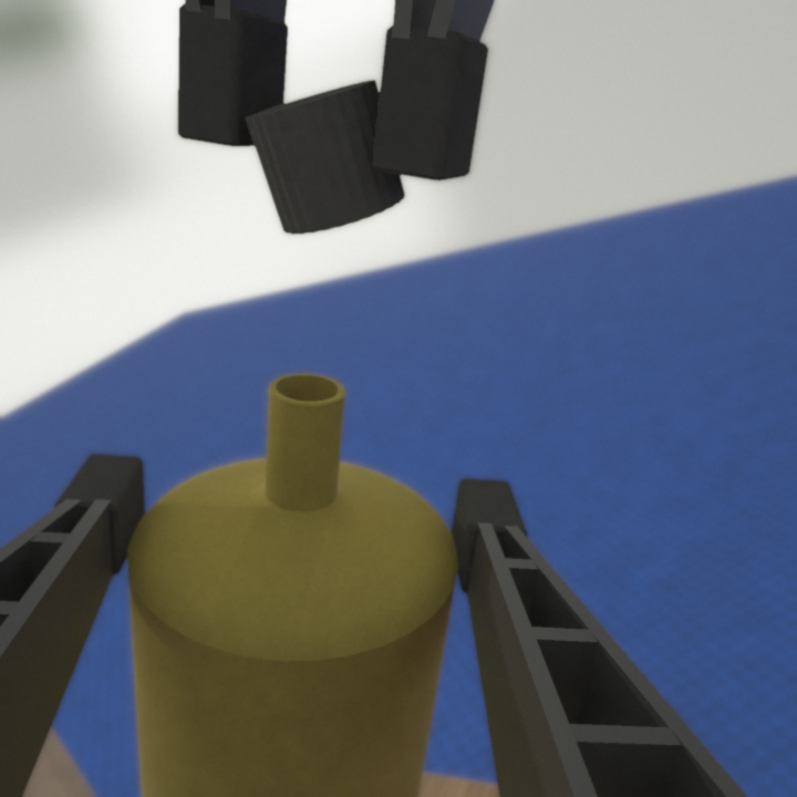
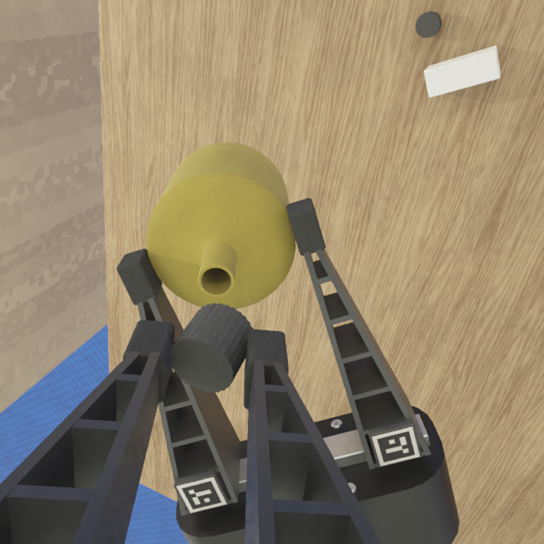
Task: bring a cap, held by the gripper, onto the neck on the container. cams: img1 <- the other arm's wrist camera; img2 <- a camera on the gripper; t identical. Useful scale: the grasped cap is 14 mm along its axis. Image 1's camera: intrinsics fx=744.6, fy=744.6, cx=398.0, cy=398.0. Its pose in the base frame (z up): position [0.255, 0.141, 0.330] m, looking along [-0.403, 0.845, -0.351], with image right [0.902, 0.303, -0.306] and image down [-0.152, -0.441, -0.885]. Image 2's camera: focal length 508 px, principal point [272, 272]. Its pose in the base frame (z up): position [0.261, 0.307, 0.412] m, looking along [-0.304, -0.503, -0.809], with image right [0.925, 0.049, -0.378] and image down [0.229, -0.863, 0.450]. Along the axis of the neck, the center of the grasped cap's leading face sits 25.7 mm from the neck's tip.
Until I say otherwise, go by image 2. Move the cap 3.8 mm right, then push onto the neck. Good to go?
No. That move goes the wrong way. Tilt the cap's back end 19° right and 10° to the near side, pivoting on its leading end. Shift the cap 3.8 mm left. Then push it straight on.
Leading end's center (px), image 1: [344, 212]
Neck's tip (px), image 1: [307, 387]
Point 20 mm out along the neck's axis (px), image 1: [315, 250]
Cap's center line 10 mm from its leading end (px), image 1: [320, 132]
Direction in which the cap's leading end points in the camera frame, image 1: [0.26, 0.87, 0.43]
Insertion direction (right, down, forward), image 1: [-0.10, 0.90, 0.42]
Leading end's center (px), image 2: [224, 329]
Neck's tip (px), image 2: [216, 281]
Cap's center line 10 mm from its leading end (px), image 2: [207, 355]
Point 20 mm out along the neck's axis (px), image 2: [210, 316]
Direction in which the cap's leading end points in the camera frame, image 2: [0.31, -0.51, 0.80]
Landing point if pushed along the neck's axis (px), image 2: [229, 283]
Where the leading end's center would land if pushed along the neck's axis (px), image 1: [330, 394]
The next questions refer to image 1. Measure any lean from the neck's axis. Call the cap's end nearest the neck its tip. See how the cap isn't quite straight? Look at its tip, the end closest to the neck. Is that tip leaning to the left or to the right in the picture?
Right
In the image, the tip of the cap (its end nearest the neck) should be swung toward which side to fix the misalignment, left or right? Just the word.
left
